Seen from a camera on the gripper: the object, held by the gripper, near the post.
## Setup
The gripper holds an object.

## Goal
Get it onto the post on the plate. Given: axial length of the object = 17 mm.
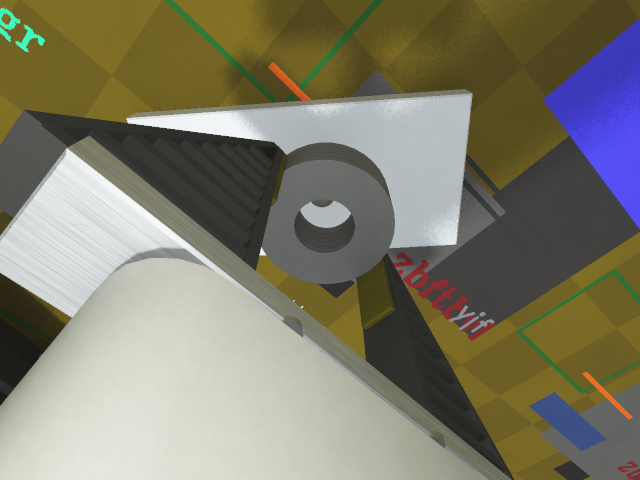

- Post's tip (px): (321, 197)
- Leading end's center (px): (326, 203)
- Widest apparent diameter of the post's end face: 15 px
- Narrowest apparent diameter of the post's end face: 14 px
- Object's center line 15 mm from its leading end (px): (324, 224)
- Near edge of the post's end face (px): (321, 190)
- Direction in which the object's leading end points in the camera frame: [0.04, -0.50, 0.87]
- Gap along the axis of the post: 6 mm
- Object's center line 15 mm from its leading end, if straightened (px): (326, 224)
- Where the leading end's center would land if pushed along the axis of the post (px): (326, 196)
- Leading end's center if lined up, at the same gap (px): (321, 204)
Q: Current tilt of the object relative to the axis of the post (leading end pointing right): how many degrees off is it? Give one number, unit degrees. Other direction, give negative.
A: 2
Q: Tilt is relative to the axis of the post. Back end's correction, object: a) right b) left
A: a
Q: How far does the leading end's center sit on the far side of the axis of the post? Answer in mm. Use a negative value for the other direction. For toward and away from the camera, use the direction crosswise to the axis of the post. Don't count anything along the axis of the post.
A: 0
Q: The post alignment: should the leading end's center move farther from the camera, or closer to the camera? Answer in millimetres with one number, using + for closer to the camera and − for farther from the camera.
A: 0
